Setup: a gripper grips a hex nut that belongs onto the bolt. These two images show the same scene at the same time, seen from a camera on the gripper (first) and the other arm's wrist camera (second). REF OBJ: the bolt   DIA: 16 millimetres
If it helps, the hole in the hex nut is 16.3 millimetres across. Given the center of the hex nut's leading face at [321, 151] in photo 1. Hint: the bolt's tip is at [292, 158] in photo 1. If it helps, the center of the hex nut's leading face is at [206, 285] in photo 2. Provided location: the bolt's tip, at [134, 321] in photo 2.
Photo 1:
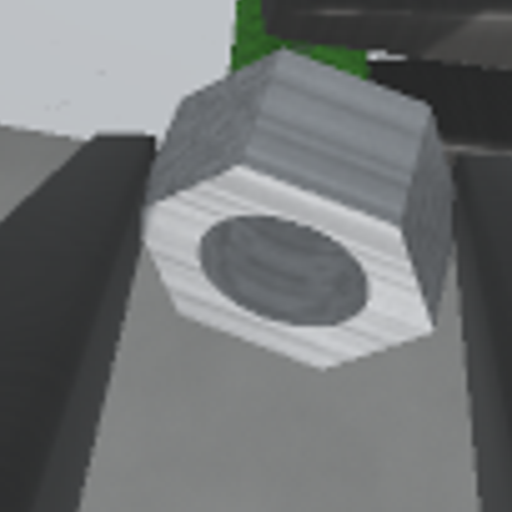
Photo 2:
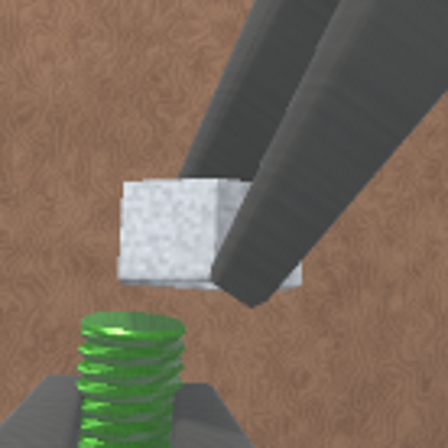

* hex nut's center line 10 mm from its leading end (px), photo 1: [293, 238]
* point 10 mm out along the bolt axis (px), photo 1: [285, 244]
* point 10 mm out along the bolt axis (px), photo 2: [139, 251]
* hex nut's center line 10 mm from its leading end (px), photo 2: [208, 216]
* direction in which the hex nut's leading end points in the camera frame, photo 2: [-0.03, 0.96, -0.29]
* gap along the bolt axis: 6 mm
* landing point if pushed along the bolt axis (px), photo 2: [203, 326]
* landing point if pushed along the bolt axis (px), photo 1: [324, 101]

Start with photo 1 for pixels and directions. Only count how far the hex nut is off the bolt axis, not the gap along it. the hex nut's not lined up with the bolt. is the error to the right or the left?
to the right

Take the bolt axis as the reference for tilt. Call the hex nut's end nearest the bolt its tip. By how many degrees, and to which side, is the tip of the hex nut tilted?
12° to the right

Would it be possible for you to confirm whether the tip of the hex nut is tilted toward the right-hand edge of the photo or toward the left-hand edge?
It is tilted toward the right-hand edge.

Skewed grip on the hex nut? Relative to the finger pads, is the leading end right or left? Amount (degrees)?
12° right

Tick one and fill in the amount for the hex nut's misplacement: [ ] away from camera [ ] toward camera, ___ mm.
Toward camera, 10 mm

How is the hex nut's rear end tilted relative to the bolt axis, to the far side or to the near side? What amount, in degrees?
1° to the near side
